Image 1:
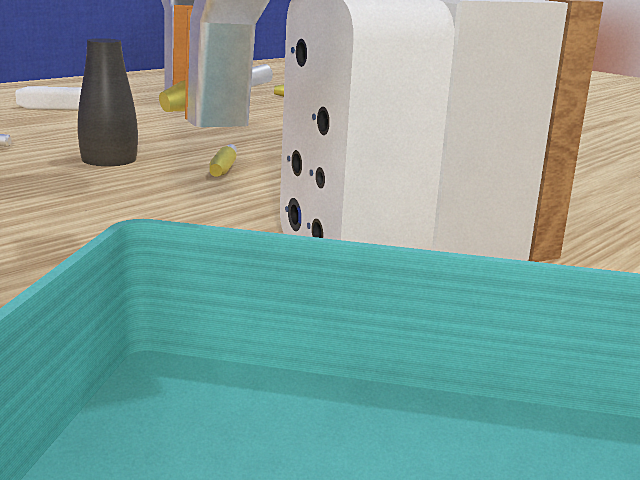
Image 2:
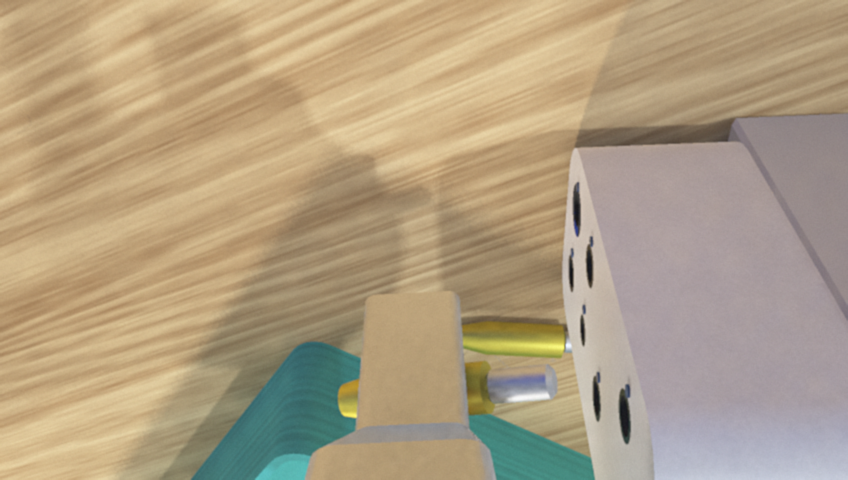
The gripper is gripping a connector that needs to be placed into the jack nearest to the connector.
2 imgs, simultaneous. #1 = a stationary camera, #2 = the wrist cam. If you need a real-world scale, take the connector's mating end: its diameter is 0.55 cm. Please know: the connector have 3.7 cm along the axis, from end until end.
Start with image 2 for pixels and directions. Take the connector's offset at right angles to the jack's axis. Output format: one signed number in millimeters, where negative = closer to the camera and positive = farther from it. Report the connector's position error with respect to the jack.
3
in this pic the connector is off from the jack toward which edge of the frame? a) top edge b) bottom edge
a
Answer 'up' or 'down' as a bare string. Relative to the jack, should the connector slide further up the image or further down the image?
down
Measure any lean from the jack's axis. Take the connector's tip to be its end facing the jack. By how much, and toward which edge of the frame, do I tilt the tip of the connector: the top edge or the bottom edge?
3.2° toward the bottom edge
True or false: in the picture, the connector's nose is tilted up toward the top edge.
True
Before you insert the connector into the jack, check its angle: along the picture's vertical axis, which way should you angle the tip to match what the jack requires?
Down
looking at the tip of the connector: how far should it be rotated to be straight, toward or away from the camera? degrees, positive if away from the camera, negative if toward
+18.6°
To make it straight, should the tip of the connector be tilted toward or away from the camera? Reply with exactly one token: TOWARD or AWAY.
AWAY
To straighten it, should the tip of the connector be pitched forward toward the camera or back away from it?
The tip should be pitched back away from the camera.
